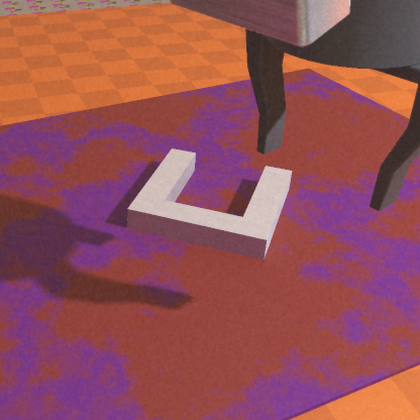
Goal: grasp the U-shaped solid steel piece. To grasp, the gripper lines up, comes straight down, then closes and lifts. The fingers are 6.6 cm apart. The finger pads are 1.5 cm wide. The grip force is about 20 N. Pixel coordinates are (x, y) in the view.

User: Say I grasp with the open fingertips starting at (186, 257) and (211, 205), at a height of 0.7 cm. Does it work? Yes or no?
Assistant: Yes
